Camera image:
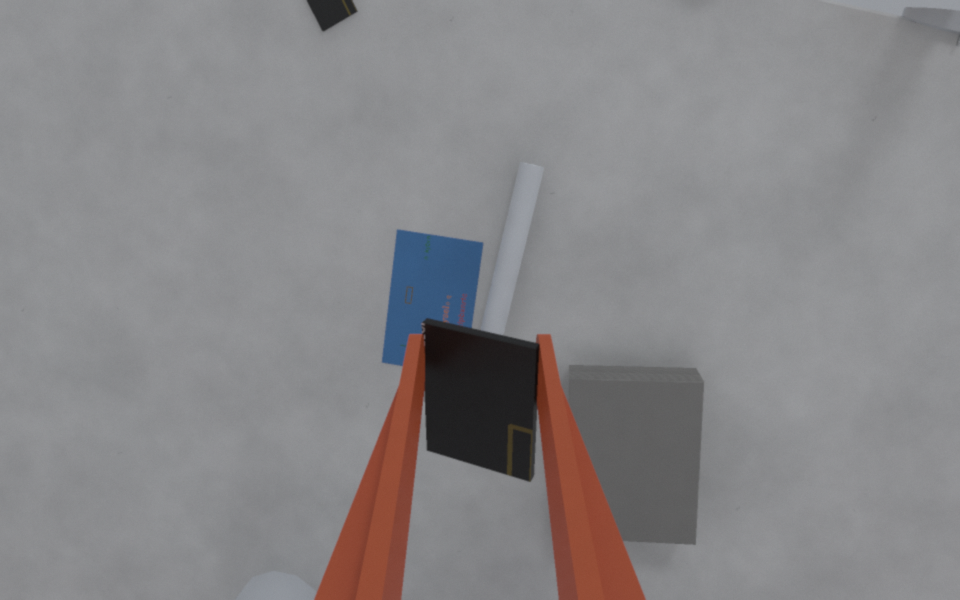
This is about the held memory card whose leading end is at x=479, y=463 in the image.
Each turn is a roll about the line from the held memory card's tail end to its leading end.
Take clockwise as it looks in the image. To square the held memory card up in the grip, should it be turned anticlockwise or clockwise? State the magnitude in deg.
Anticlockwise, 24.6°
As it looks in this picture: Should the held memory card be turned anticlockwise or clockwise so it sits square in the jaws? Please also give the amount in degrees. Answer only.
Anticlockwise, 24.6°
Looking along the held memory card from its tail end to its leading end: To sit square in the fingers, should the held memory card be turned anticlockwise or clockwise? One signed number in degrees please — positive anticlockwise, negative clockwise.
24.6
